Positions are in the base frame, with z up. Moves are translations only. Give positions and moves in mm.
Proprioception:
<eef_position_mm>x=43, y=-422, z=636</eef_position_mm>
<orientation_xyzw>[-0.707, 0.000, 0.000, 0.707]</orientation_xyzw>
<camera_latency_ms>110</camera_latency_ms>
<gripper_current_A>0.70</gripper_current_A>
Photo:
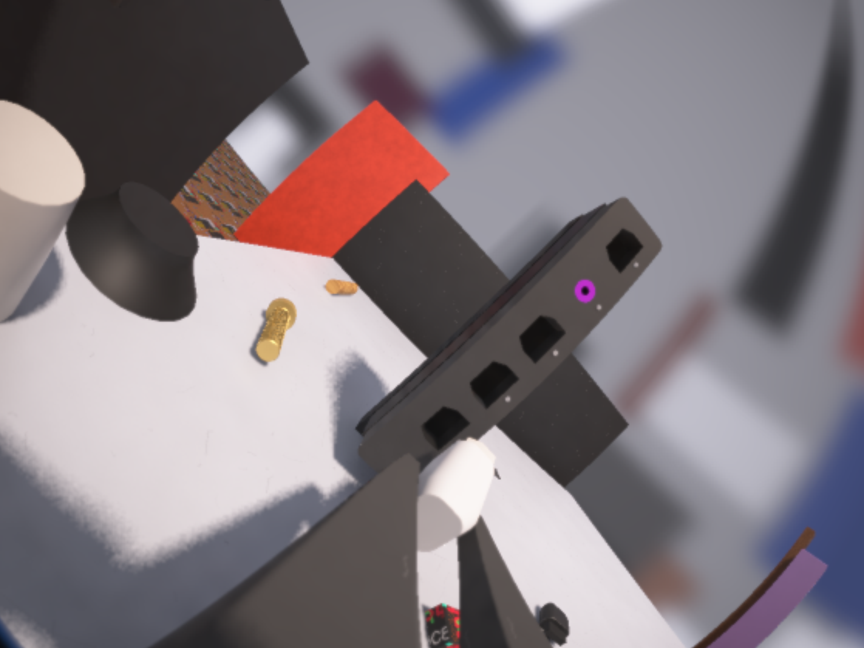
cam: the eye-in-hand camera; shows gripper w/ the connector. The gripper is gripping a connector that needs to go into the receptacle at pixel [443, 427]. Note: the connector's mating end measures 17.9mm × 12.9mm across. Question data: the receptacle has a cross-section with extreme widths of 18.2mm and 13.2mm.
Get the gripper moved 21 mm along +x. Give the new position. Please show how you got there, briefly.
Now at x=43, y=-422, z=636
Move by x=21, y=0, z=0
x: 43 + 21 = 64
y: -422 + 0 = -422
z: 636 + 0 = 636
Final answer: x=64, y=-422, z=636
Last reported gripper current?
0.70 A
